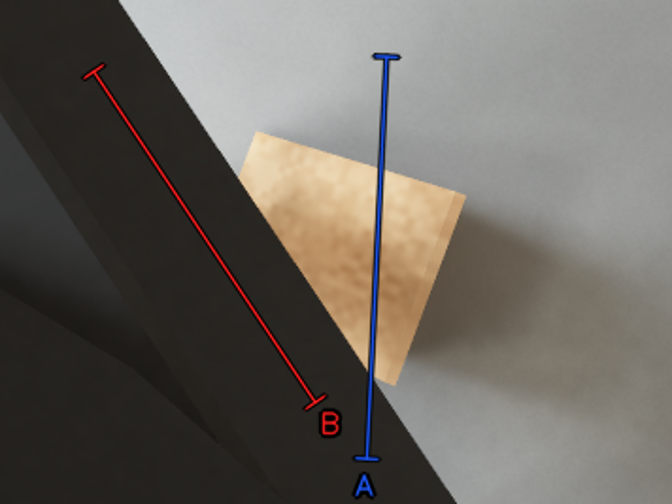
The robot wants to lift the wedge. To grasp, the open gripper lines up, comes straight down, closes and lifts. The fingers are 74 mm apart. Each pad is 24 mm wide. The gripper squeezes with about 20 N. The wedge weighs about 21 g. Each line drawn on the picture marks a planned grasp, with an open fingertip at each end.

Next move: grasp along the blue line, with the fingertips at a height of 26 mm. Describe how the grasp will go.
It's held firmly, and lifts cleanly.
